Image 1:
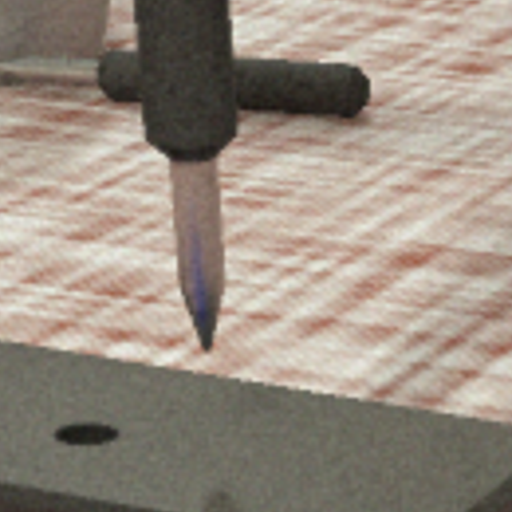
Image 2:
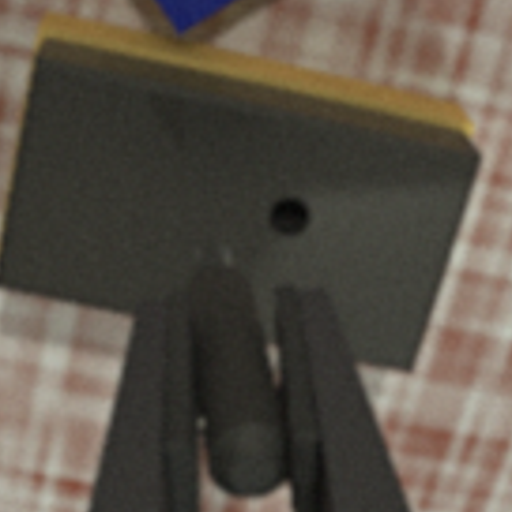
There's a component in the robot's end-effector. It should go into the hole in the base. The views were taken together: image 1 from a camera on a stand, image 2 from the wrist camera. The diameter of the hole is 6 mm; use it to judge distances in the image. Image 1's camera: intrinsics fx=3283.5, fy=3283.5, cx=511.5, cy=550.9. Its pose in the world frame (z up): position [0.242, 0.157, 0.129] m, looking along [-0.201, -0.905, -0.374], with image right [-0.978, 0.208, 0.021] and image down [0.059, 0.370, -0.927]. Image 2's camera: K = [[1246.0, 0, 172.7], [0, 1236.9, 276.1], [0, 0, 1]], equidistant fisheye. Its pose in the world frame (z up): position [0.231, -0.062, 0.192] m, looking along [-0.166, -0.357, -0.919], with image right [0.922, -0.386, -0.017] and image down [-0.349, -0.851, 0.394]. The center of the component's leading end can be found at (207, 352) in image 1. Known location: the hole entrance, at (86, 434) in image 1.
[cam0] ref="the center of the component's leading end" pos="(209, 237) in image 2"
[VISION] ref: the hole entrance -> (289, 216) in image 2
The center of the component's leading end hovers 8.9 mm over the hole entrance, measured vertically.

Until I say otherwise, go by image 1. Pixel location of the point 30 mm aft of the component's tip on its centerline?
(183, 19)
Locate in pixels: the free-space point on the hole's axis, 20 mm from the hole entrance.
(80, 221)
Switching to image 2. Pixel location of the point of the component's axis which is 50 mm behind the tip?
(242, 417)
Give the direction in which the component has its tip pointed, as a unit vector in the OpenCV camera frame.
[-0.04, -0.39, 0.92]
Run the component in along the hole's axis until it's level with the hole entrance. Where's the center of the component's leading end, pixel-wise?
(208, 214)
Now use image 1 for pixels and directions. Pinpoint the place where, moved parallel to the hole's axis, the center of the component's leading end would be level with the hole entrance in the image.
(208, 445)
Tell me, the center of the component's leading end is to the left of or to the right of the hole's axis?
Right
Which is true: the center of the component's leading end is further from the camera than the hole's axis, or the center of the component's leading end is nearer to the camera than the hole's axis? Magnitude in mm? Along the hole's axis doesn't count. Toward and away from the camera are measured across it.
Nearer, 3.6 mm
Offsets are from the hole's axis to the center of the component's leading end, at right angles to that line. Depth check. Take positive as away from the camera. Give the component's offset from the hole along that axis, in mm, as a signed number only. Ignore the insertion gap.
-3.6
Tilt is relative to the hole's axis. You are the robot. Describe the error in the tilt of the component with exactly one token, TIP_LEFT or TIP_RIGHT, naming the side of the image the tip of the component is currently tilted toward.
TIP_RIGHT
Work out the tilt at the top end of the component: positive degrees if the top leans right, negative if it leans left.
-3°
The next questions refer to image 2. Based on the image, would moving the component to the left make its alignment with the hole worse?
Yes
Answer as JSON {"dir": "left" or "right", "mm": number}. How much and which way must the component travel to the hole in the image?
{"dir": "right", "mm": 11.4}
